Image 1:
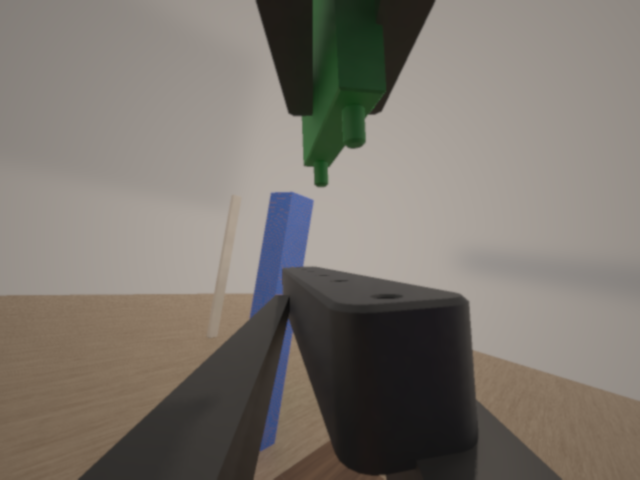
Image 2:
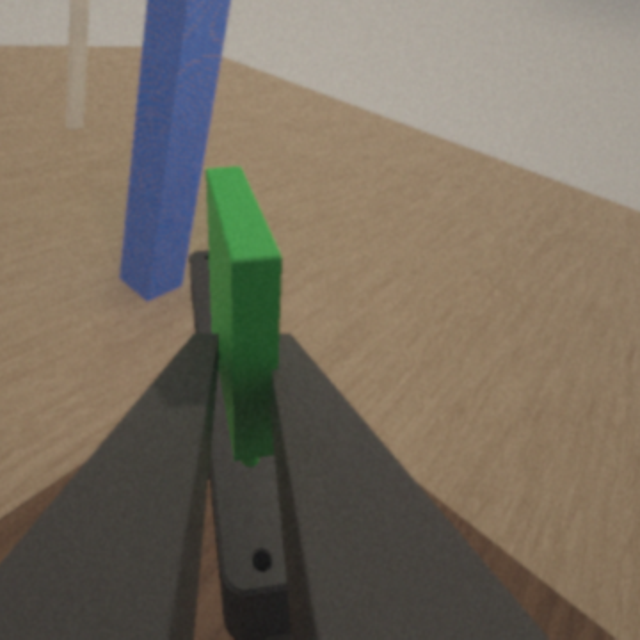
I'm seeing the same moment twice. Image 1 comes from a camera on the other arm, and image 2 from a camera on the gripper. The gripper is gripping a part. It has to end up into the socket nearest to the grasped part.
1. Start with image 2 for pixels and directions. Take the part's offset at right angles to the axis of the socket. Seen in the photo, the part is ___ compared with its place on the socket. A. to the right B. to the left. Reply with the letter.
B

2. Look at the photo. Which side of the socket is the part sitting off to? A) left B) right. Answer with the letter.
A

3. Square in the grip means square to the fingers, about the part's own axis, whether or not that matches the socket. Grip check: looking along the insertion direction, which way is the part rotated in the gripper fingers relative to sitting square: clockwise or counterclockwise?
Counterclockwise

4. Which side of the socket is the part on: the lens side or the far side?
the far side

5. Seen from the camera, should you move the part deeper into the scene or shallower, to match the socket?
Shallower
